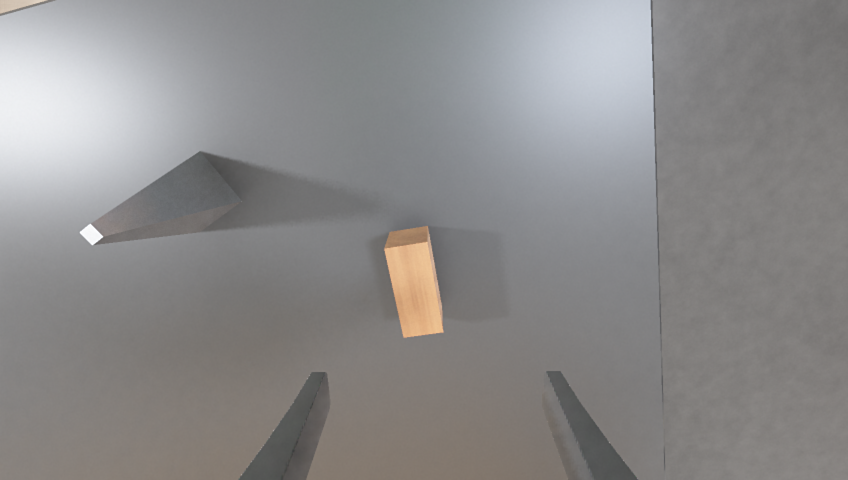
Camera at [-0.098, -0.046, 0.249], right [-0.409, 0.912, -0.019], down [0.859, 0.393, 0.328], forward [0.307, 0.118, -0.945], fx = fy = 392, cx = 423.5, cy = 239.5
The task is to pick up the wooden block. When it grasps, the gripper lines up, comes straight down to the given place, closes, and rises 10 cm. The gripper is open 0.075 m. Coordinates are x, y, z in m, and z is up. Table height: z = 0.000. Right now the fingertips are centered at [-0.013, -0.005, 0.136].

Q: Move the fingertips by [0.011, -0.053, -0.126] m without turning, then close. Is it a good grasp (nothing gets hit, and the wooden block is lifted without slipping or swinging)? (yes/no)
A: no
